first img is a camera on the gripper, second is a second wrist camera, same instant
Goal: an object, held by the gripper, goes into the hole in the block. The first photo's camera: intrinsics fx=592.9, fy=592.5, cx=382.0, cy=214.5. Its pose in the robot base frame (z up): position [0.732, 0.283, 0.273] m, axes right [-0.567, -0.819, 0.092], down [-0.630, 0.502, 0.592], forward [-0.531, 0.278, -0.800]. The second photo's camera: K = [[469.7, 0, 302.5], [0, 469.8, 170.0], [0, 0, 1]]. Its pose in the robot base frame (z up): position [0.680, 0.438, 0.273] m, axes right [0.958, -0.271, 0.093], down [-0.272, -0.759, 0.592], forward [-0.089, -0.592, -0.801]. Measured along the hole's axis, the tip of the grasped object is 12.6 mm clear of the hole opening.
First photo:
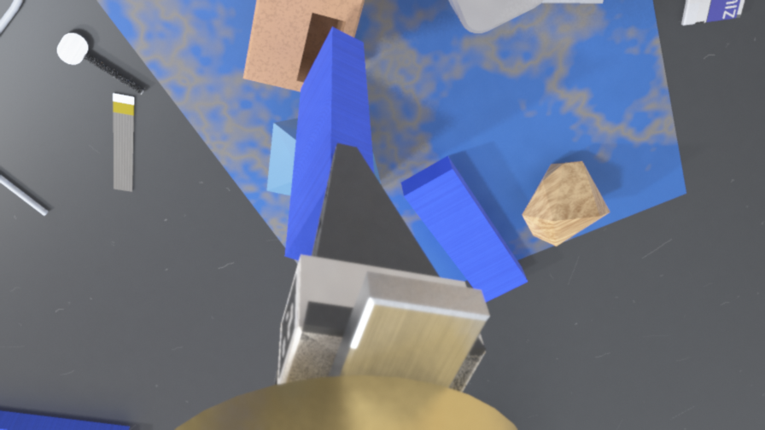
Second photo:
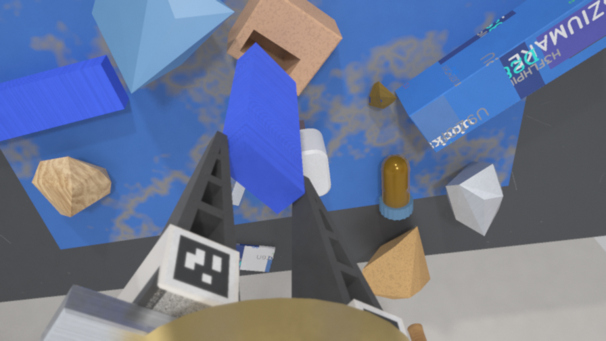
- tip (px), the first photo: (331, 65)
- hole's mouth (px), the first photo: (320, 51)
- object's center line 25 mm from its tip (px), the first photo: (330, 96)
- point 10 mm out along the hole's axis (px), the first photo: (320, 61)
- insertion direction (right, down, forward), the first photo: [-0.09, -0.59, 0.80]
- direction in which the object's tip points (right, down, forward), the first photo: [-0.06, -0.64, 0.76]
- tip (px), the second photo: (267, 71)
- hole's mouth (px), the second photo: (270, 55)
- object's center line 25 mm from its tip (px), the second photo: (266, 91)
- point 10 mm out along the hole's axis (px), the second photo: (271, 62)
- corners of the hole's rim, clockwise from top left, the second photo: (253, 29), (300, 59), (286, 79), (239, 50)
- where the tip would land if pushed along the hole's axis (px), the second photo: (266, 61)
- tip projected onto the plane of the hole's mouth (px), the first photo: (330, 54)
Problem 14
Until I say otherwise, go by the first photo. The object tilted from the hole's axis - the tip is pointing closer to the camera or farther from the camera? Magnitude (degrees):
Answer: 4° closer
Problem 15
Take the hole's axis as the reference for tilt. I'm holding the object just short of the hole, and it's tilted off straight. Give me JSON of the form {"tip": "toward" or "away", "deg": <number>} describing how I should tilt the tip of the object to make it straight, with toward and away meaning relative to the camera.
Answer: {"tip": "away", "deg": 4}
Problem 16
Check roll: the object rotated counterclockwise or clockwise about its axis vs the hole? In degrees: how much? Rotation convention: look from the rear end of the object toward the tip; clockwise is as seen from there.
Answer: 12° clockwise
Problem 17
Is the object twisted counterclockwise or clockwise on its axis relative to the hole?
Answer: clockwise
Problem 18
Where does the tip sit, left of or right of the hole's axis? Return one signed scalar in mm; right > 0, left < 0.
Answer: 4.2
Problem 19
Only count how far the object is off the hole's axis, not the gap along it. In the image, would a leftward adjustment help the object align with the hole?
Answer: Yes
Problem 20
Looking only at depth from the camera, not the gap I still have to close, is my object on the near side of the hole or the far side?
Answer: It's on the far side.
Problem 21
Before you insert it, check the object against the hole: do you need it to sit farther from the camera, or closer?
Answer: Closer
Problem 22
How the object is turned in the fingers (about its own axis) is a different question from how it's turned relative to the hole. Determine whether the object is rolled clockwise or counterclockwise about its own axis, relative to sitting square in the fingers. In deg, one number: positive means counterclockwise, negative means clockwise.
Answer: -12
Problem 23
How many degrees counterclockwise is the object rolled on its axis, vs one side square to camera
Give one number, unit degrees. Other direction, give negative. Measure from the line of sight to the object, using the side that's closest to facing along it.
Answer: -25
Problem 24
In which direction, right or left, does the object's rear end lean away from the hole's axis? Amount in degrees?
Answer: 2° left
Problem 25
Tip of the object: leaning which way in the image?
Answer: Right
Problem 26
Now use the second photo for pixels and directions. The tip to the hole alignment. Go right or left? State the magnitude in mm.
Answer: 2.6 mm right
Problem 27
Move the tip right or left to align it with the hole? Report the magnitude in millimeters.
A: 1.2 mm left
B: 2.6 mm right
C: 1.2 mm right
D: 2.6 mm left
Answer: B
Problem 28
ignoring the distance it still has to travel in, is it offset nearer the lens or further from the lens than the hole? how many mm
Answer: further from the lens, 3.5 mm
